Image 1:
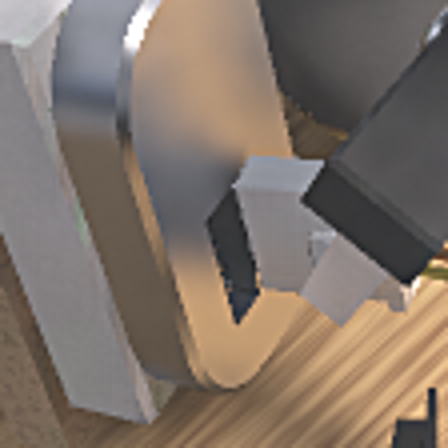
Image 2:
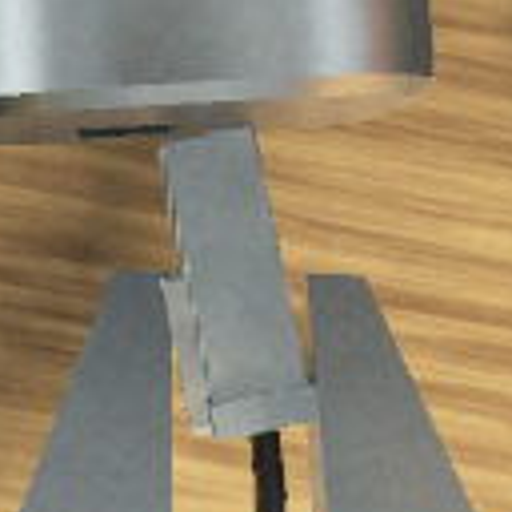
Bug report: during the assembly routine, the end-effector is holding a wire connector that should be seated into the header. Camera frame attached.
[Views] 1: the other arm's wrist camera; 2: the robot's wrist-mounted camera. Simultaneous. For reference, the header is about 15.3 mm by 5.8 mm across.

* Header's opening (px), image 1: (233, 259)
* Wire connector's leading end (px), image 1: (255, 223)
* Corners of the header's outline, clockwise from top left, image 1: (231, 186), (260, 293), (236, 328), (205, 221)
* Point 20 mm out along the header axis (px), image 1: (399, 295)
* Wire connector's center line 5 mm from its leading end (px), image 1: (298, 227)
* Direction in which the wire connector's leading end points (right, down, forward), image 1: [-0.96, -0.13, 0.23]
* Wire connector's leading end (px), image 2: (202, 135)
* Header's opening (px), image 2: (125, 131)
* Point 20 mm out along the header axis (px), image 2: (144, 468)
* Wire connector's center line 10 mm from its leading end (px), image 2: (236, 300)
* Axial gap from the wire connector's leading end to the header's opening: 1 mm
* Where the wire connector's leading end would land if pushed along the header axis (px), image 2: (202, 126)
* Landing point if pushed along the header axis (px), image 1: (251, 222)
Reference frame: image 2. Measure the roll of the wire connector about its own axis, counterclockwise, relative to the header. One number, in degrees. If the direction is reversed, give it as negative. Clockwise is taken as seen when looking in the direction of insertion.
0
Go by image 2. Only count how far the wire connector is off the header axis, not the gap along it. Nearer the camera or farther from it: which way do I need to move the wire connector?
Farther from it.
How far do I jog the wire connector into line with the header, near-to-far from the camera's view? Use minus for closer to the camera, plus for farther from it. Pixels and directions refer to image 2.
+1 mm
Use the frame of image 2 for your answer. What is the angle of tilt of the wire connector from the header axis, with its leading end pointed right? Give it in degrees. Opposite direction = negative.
-8
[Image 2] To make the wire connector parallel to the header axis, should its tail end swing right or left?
Left
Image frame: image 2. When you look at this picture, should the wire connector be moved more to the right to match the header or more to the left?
left
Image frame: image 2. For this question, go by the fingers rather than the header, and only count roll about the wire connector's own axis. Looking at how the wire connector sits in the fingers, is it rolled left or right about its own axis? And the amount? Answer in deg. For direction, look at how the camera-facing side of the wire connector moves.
0°
